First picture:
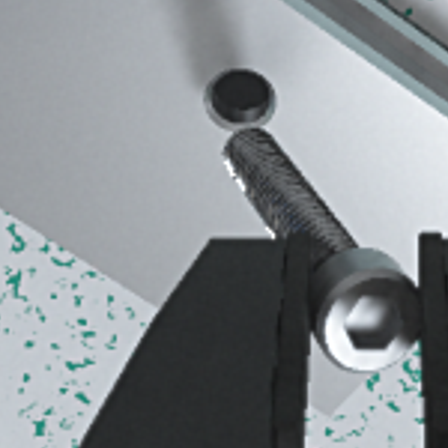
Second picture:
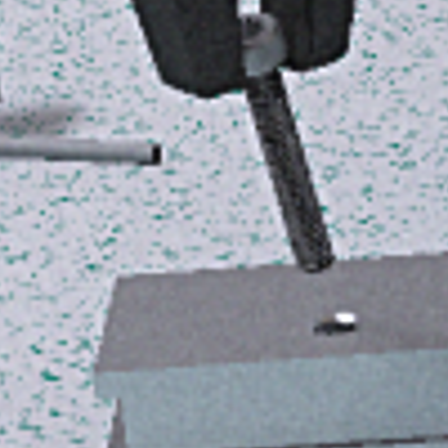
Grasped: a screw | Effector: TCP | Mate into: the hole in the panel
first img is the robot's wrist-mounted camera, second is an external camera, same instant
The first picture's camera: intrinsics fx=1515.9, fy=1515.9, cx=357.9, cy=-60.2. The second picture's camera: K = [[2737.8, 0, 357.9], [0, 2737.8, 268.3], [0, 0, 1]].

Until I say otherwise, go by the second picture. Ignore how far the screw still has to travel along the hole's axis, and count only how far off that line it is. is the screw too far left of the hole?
yes
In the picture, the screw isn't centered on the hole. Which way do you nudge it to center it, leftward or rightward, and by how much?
Rightward, 1.8 mm
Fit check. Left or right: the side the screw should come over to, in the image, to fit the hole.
Right
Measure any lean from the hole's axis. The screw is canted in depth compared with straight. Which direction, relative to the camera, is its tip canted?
Away from the camera
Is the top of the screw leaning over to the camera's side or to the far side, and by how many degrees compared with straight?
To the camera's side, 18.2 degrees.
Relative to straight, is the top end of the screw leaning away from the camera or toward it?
It leans 18.2 degrees toward the camera.
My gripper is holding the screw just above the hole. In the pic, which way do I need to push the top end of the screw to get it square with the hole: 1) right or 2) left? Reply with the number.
1
